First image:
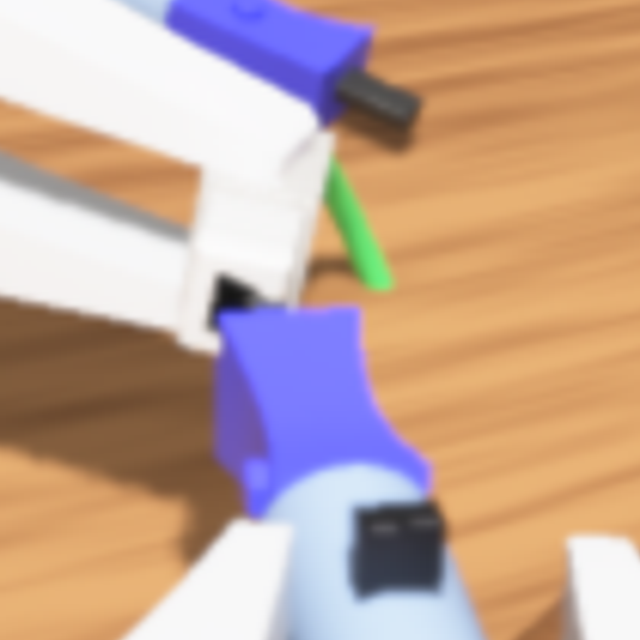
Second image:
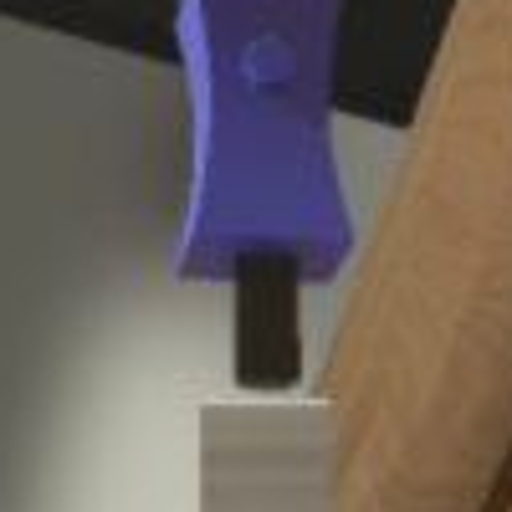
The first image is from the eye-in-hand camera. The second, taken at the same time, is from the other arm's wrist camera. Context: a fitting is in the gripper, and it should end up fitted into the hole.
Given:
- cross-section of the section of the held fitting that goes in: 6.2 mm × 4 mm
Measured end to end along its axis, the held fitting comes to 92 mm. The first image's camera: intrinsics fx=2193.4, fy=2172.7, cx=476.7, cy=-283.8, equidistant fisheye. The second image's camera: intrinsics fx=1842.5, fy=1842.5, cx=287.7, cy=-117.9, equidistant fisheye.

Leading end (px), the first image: (263, 320)
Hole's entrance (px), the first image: (233, 307)
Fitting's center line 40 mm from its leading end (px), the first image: (348, 550)
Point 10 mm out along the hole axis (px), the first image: (220, 352)
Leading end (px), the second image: (264, 385)
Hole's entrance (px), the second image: (264, 399)
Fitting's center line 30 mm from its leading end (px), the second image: (260, 87)
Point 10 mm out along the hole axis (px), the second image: (264, 288)
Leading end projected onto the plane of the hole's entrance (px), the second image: (264, 399)
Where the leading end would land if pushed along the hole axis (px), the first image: (265, 315)
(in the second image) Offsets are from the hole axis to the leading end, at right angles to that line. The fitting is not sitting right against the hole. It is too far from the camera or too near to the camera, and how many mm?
Too far from the camera, by 3 mm.
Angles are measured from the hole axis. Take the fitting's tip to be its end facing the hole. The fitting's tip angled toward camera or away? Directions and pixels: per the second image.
toward
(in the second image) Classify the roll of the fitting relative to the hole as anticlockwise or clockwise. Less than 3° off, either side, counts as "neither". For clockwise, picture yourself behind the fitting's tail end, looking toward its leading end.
Anticlockwise
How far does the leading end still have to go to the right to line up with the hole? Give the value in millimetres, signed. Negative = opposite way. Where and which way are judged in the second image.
0
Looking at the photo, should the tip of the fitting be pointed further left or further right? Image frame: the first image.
It should be pointed further right.
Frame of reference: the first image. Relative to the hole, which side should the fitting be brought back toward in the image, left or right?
Left
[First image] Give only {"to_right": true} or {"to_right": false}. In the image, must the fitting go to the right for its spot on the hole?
{"to_right": false}
